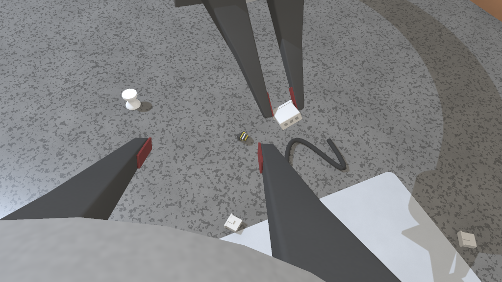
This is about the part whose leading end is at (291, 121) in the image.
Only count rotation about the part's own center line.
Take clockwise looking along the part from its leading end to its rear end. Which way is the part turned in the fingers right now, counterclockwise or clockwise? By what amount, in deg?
Counterclockwise, 21°
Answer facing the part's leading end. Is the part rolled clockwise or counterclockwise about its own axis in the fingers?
Counterclockwise
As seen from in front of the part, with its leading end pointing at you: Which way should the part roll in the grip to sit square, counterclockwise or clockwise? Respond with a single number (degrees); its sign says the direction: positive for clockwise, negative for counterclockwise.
+21
